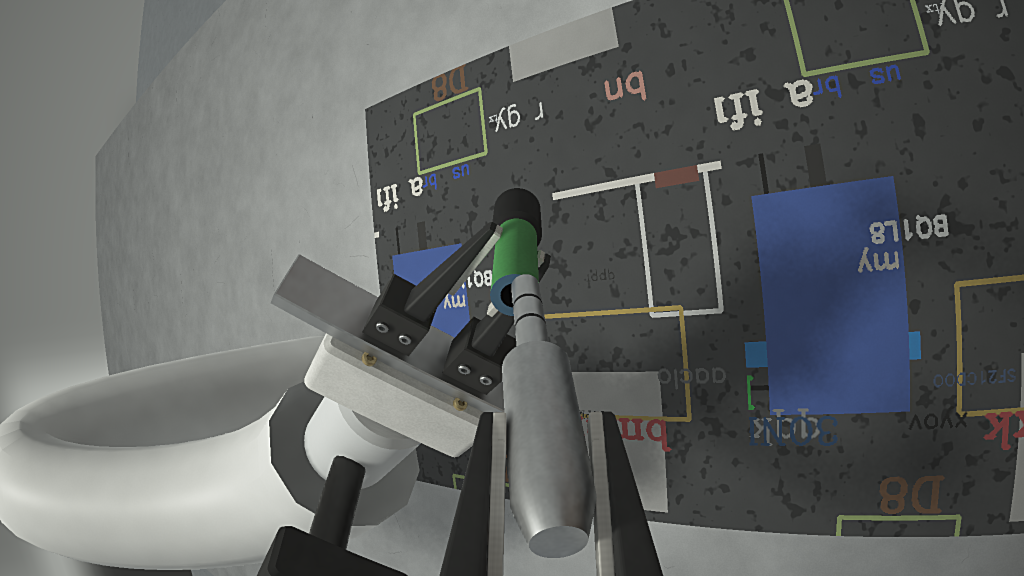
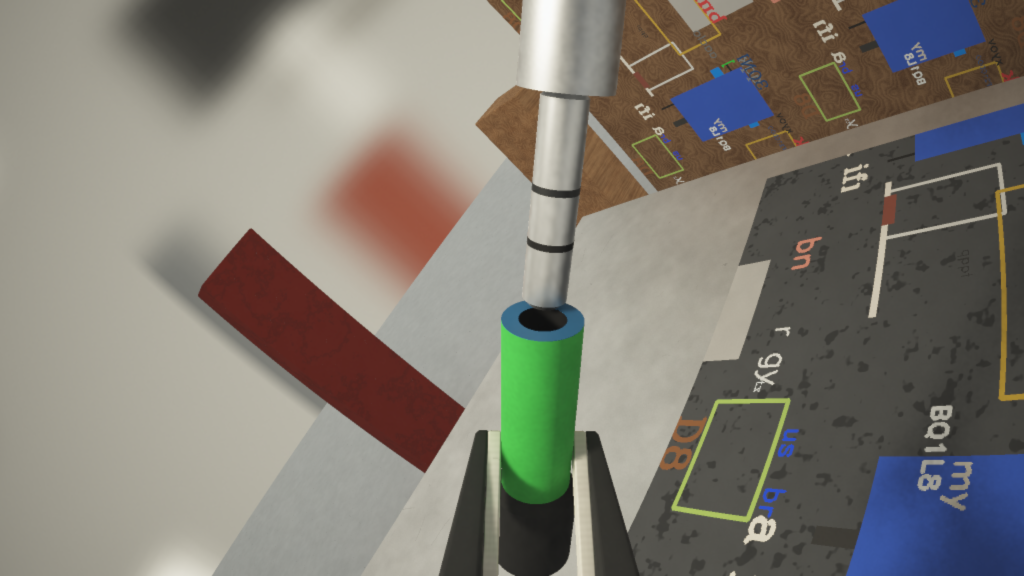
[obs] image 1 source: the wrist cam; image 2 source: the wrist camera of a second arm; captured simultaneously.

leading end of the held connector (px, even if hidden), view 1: (525, 284)
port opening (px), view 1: (514, 295)
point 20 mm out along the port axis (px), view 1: (513, 347)
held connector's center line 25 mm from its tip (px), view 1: (533, 351)
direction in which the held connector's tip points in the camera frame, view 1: [-0.06, -0.50, 0.86]
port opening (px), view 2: (542, 319)
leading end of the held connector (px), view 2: (543, 303)
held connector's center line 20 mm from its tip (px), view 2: (558, 165)
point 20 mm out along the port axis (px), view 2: (548, 176)
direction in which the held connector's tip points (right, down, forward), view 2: [-0.08, 0.91, 0.41]
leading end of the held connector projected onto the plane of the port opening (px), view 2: (543, 305)
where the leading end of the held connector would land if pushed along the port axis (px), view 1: (525, 283)
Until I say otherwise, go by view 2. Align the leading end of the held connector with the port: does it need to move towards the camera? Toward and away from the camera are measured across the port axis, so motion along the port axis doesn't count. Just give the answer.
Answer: yes
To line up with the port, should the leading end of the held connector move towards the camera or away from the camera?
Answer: towards
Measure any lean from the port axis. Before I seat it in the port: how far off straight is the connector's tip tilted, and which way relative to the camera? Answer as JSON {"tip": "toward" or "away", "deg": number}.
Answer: {"tip": "toward", "deg": 1.8}
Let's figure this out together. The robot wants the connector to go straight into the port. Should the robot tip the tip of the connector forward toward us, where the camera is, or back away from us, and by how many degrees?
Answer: Back away from us, 1.8 degrees.
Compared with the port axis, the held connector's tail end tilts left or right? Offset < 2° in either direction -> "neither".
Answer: right
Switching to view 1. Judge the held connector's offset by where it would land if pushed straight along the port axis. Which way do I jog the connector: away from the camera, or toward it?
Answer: away
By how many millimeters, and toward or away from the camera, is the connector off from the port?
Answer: 3.2 mm toward the camera.
